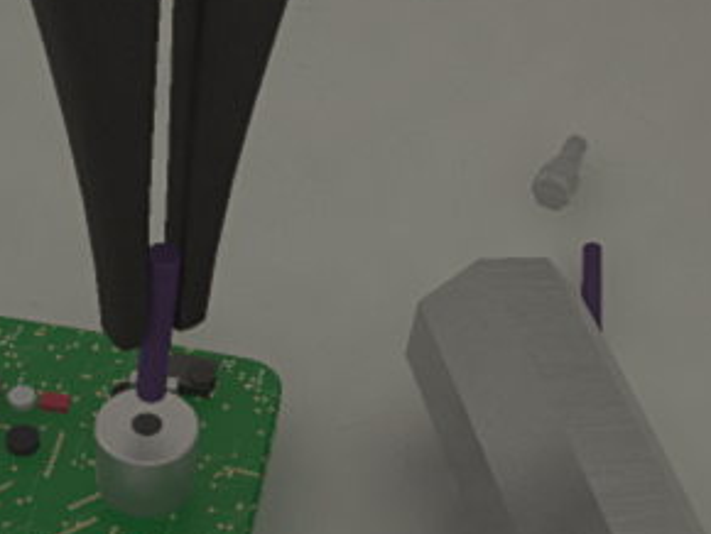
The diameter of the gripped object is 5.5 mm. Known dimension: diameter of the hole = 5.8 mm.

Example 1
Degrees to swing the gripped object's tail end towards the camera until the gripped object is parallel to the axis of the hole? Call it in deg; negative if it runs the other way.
-7
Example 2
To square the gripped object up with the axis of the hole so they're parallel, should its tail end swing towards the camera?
No
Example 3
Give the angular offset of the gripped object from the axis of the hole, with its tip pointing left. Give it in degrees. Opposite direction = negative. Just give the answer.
2
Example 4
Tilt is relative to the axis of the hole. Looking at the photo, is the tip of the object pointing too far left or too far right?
It's pointing too far left.
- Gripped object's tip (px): (151, 392)
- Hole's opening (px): (146, 424)
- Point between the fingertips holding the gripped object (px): (153, 328)
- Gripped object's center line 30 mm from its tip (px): (160, 277)
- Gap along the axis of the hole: 7.8 mm
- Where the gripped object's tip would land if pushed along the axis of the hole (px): (150, 421)
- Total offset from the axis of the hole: 0.8 mm
